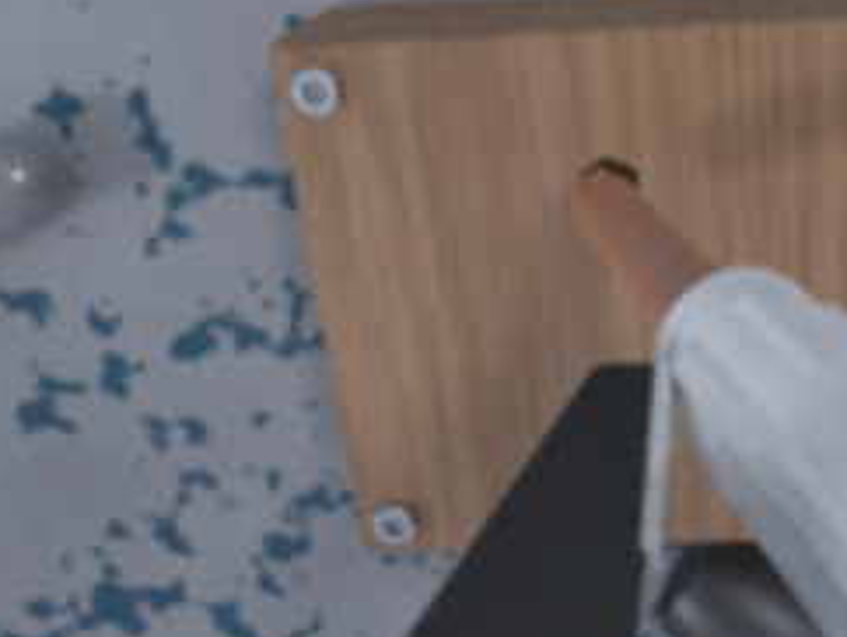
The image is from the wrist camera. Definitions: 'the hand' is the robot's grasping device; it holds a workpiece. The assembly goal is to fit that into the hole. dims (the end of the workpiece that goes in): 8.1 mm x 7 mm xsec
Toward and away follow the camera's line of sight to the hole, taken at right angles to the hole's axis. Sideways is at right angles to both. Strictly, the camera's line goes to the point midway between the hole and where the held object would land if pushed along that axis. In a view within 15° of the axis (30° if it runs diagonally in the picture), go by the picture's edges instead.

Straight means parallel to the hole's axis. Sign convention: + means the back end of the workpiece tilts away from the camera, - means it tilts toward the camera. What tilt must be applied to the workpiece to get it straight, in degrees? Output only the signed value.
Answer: +11
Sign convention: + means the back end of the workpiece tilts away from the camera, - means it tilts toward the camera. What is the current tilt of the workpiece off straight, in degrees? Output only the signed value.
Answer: -11
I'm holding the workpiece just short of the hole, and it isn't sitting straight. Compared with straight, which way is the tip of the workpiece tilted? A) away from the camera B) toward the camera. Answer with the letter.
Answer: A
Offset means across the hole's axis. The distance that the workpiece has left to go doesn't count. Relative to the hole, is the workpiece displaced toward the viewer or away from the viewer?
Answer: Toward the viewer
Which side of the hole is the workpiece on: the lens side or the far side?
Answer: the lens side
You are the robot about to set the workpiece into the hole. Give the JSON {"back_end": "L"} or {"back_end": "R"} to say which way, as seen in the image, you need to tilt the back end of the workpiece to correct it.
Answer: {"back_end": "L"}
